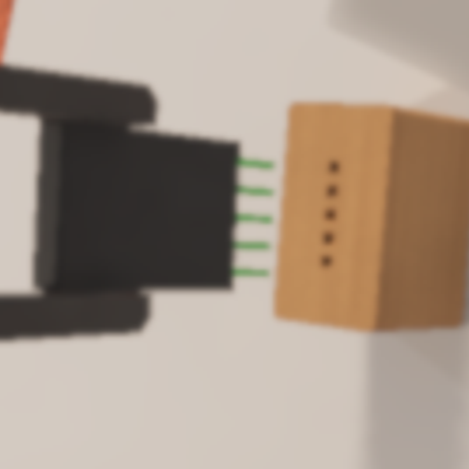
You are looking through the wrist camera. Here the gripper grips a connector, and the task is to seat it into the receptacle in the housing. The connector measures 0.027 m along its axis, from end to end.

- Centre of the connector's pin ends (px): (269, 219)
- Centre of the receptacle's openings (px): (330, 215)
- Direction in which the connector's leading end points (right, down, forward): [0.65, 0.00, 0.76]
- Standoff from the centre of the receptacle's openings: 16.8 mm
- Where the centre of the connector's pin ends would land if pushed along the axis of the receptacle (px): (371, 225)
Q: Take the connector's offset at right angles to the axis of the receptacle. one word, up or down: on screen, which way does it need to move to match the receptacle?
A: up
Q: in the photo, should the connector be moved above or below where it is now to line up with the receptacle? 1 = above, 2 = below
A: 1
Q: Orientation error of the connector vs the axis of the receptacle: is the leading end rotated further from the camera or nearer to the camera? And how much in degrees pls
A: Nearer, 3°
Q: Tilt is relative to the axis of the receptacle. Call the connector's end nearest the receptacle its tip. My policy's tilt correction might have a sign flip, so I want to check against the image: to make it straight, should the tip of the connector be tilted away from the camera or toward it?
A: The tip should be tilted away from the camera.
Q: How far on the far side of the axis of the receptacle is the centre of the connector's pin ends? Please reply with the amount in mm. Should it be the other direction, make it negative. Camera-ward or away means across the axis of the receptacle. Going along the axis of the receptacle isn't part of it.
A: -5.5
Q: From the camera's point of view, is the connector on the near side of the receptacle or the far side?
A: The near side.
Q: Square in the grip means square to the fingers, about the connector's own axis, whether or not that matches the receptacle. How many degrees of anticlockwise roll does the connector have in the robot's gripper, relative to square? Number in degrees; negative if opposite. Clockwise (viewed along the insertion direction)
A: 0
